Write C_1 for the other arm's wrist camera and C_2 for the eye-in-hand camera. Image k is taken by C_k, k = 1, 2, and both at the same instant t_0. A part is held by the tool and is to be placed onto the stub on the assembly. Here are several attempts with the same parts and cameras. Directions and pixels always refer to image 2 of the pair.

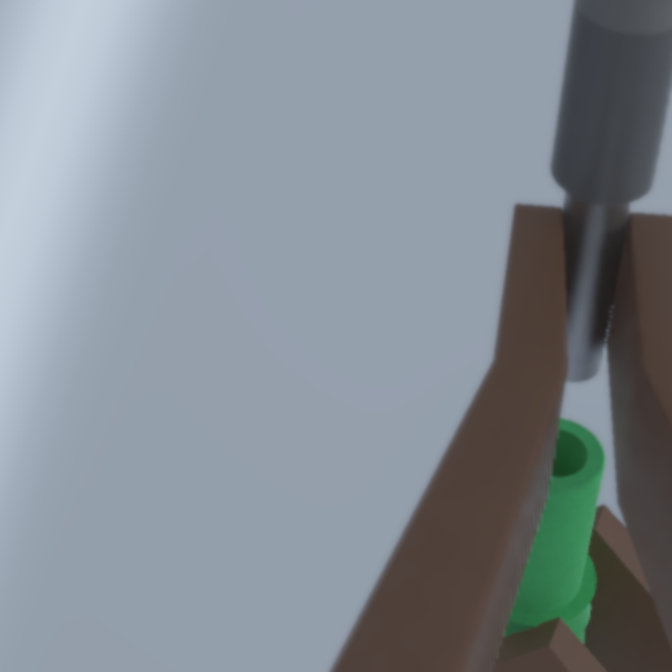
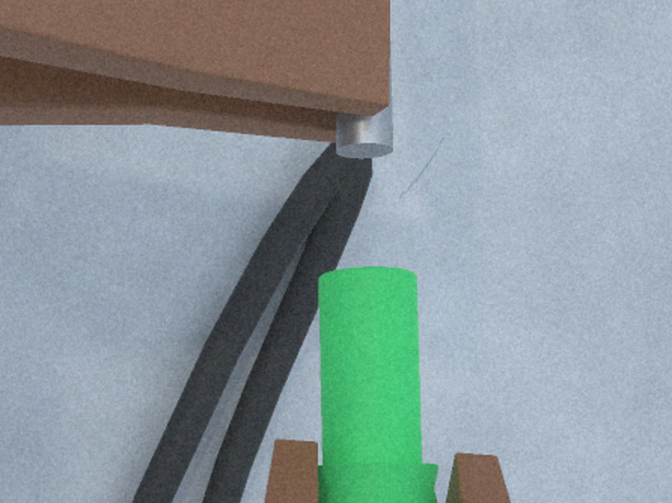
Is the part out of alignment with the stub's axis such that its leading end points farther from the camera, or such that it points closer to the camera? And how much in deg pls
0°

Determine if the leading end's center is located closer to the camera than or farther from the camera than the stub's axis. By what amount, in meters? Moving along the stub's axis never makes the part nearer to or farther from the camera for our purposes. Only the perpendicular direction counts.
Closer, 0.0001 m

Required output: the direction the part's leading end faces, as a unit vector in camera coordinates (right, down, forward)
[-0.02, -0.99, 0.10]

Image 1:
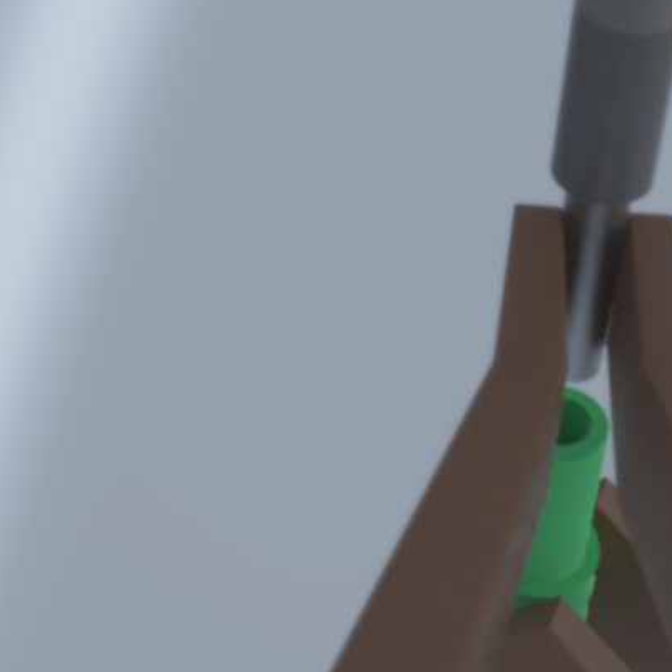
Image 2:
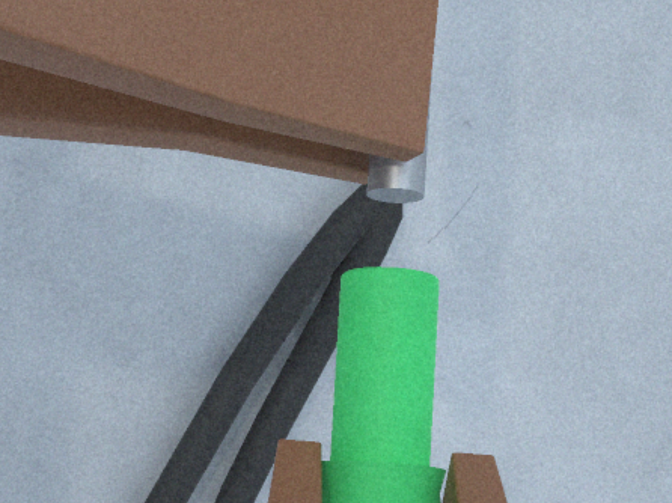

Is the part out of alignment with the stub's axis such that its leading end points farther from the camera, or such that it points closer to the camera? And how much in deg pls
Closer, 1°

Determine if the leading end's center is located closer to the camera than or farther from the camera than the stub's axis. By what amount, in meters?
Farther, 0.0001 m

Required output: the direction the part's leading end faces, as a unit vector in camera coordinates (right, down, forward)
[0.06, -0.99, 0.12]

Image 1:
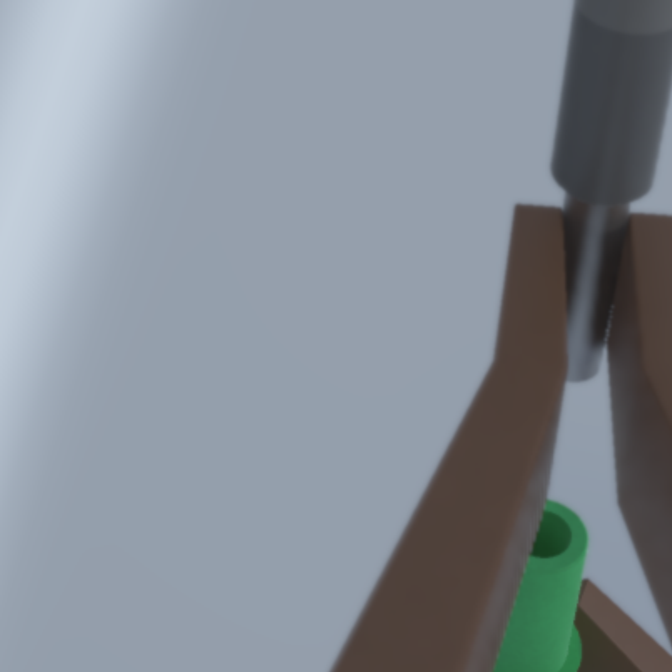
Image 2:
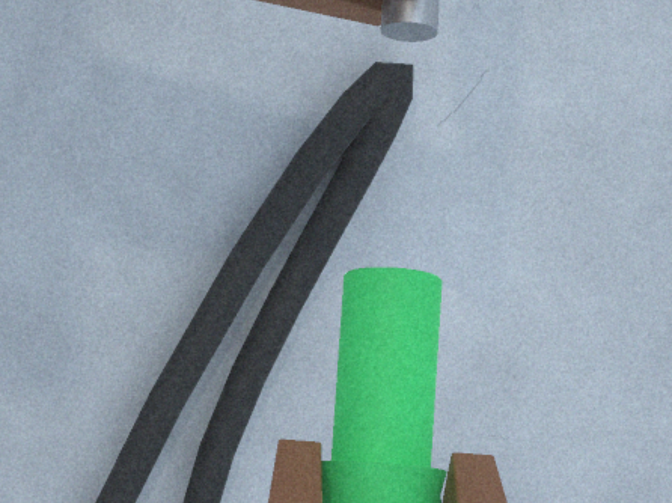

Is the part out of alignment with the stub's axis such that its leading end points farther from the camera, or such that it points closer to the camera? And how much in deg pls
0°

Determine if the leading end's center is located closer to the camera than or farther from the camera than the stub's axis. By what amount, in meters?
0.0000 m

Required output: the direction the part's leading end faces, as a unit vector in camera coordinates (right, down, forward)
[0.07, -0.99, 0.11]

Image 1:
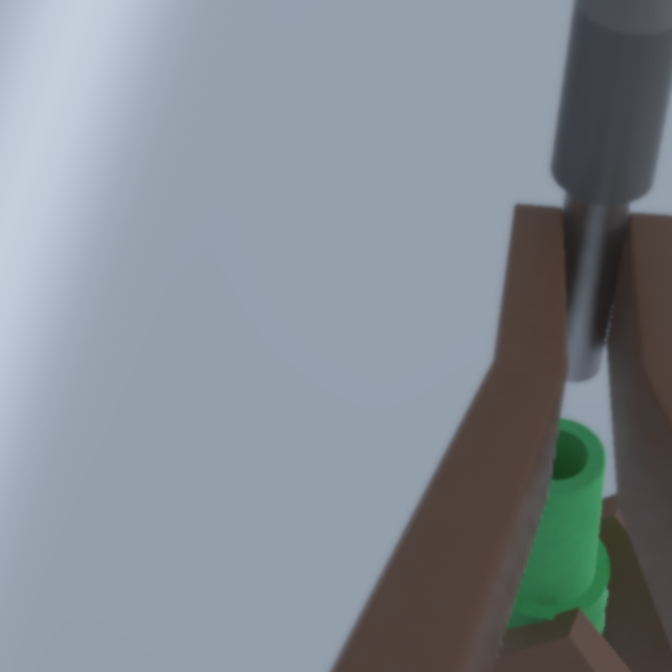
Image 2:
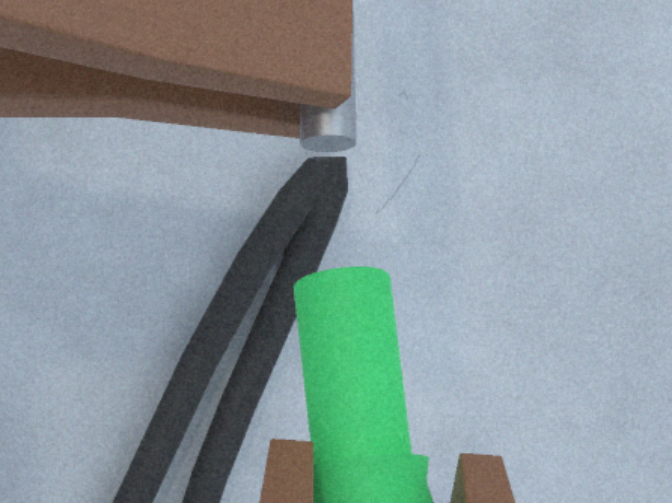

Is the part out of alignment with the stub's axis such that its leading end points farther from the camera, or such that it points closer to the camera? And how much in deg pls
Farther, 2°

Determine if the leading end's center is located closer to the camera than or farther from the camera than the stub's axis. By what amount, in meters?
Farther, 0.0001 m

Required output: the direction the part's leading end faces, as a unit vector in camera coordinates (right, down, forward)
[-0.10, -0.98, 0.19]

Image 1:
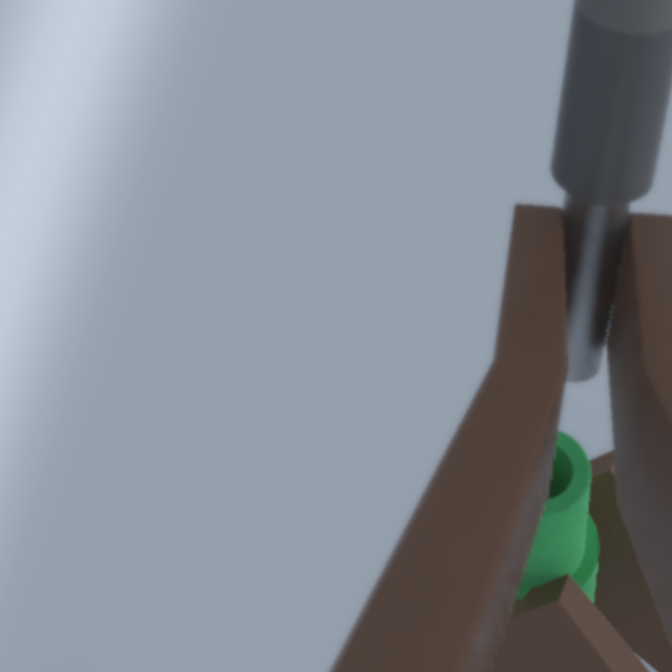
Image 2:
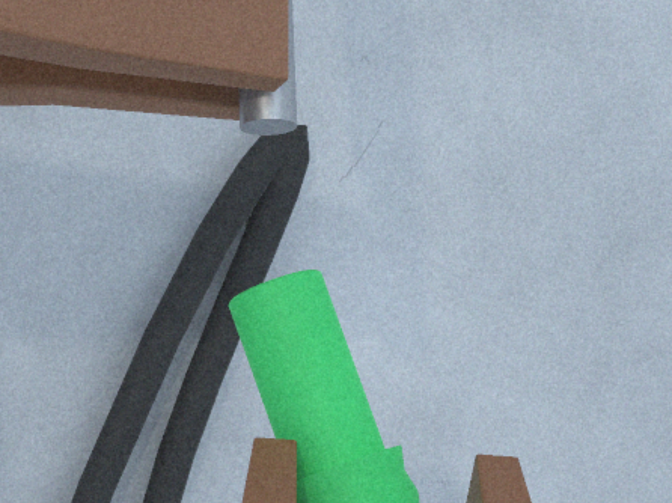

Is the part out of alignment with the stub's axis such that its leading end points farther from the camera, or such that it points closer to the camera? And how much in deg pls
Closer, 1°

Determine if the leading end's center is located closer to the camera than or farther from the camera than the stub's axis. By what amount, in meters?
Farther, 0.0012 m

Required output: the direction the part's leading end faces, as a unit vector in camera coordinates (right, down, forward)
[-0.33, -0.94, 0.10]

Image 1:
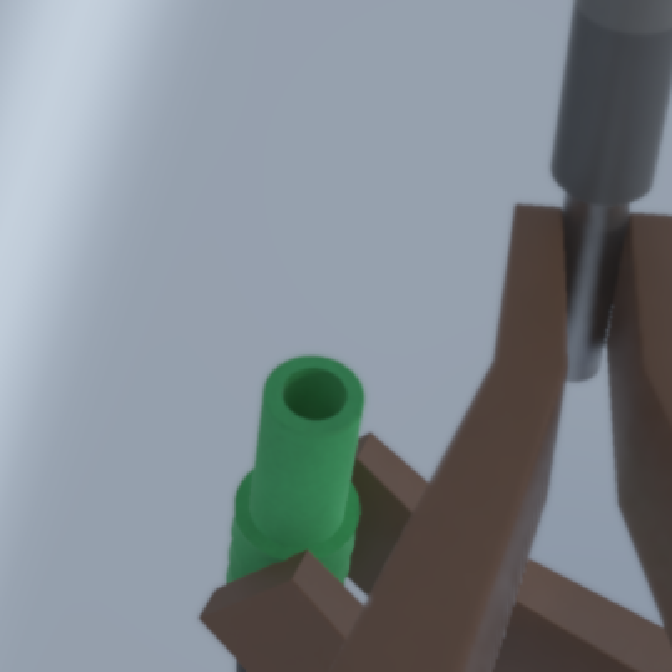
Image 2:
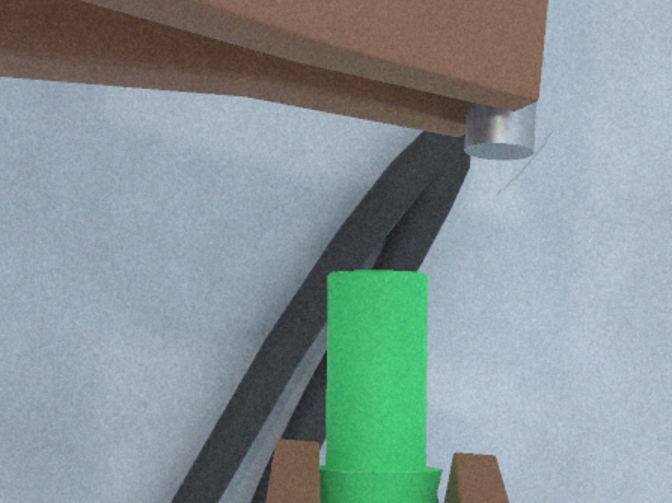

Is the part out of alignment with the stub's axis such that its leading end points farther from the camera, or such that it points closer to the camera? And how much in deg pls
Closer, 6°

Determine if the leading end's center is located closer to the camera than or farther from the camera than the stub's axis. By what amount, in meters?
Farther, 0.0249 m

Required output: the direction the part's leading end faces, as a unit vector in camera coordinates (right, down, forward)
[0.01, -1.00, -0.02]
